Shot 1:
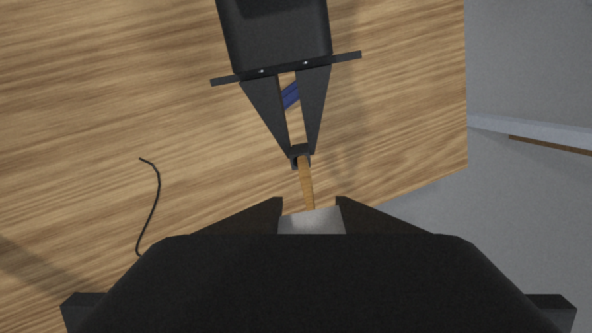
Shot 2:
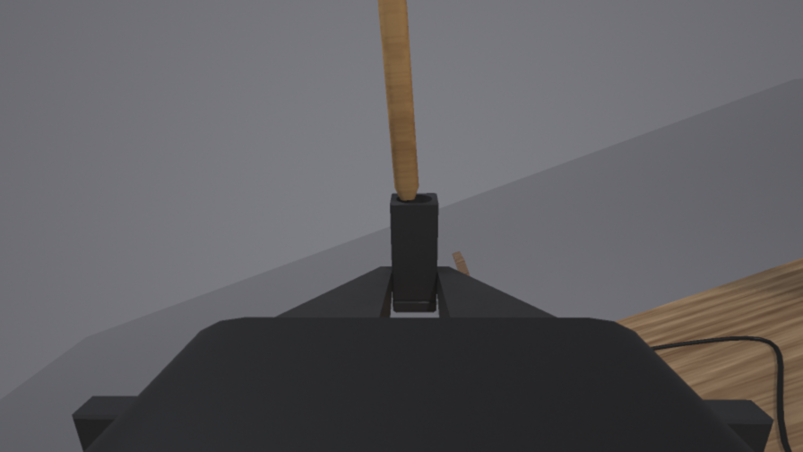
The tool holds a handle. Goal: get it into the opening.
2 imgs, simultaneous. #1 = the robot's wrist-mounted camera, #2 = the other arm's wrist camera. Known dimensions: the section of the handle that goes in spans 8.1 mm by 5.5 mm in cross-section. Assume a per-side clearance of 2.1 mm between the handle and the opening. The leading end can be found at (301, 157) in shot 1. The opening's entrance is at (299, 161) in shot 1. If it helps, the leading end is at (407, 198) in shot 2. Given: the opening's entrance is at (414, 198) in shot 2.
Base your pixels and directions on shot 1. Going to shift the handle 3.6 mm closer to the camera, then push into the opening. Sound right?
Not yet. That move goes the wrong way. Tilt the handle's back end 3 deg left and 2 deg farther from the camera, pivoting on its leading end. Move the handle 3.6 mm farther from the camera. Then push it straight in.
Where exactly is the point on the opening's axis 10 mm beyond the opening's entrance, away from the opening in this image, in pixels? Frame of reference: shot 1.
(299, 164)
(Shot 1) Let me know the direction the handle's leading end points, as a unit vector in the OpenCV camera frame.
[-0.03, -0.26, 0.96]
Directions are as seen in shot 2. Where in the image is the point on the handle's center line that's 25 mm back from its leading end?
(401, 121)
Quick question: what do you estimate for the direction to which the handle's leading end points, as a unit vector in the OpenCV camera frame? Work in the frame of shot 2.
[0.08, 0.92, 0.39]
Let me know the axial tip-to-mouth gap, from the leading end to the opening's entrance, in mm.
1.1
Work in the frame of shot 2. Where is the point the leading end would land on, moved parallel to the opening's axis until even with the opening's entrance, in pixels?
(407, 201)
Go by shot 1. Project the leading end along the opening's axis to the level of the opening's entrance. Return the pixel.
(301, 157)
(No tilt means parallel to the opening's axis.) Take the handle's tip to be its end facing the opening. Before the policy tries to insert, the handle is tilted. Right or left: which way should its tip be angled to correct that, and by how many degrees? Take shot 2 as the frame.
Left, 4 degrees
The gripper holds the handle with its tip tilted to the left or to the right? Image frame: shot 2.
The tip is tilted to the right.
